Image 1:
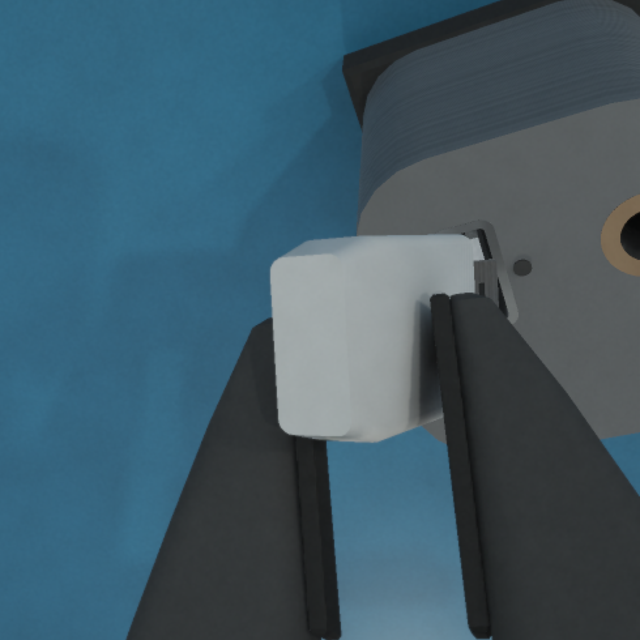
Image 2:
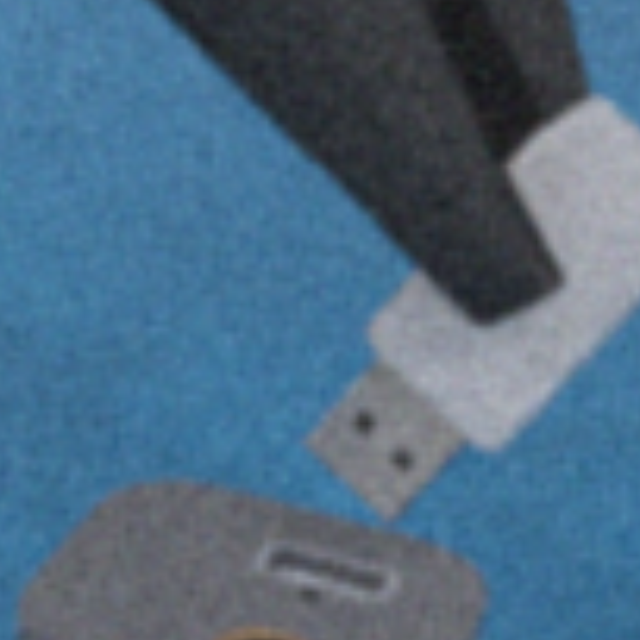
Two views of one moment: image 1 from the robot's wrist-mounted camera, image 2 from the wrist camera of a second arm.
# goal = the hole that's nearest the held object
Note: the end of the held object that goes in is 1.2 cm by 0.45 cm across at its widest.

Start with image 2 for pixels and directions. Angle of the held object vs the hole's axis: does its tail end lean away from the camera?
yes
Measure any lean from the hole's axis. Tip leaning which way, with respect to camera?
Toward the camera.
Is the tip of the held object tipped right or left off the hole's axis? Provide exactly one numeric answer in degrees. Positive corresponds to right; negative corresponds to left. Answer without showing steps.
-31
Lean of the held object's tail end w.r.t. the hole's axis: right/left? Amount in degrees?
right, 31°
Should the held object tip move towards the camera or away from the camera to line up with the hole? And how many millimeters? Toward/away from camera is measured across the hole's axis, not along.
away, 0.2 mm
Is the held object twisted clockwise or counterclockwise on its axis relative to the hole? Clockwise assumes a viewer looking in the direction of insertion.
clockwise
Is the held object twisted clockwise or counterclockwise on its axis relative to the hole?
clockwise
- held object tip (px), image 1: (478,314)
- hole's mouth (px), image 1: (474,278)
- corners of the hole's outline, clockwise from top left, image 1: (439,239), (483,227), (509,317), (466,327)
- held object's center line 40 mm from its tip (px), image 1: (320,343)
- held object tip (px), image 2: (351,481)
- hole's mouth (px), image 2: (325,572)
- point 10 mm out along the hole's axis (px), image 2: (340,486)
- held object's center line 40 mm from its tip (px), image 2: (637,166)
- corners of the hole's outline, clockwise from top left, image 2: (276,546), (390,577), (376,598), (260,567)
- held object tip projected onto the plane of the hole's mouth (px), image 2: (335,574)
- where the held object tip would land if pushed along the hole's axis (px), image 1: (472,271)
